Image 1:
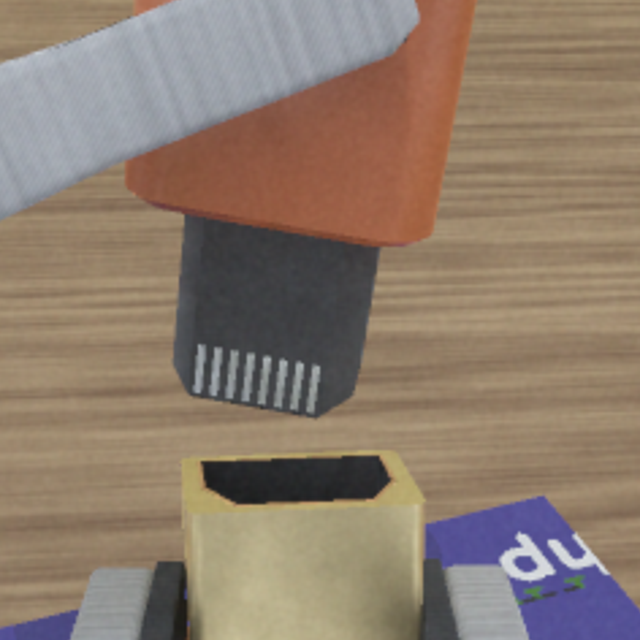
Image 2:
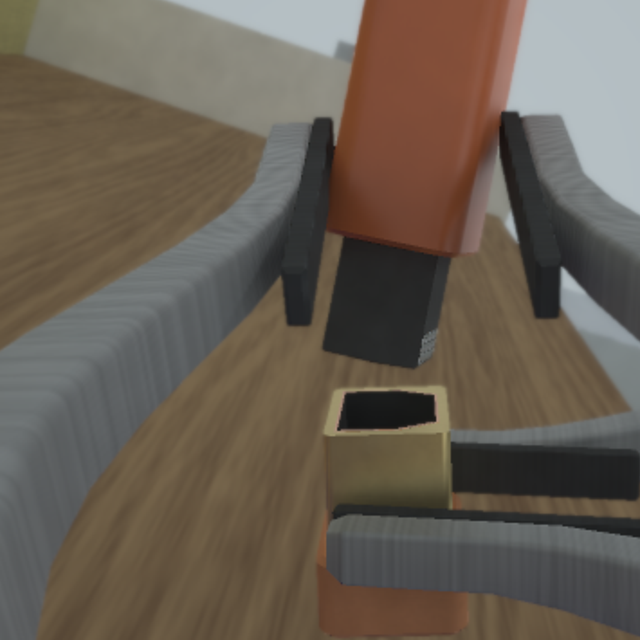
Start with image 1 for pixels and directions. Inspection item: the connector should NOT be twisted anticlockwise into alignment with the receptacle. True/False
False

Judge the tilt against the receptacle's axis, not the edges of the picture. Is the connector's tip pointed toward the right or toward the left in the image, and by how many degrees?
Toward the left, 8°

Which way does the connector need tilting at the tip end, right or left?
Right

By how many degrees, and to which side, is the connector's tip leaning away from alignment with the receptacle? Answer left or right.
8 degrees, left

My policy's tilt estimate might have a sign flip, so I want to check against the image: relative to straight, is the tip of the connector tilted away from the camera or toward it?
The tip is tilted away from the camera.

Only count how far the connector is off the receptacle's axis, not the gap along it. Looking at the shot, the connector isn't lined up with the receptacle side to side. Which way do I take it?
Right

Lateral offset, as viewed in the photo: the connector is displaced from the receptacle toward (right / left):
Left

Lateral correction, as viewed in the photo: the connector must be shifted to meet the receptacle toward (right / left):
Right
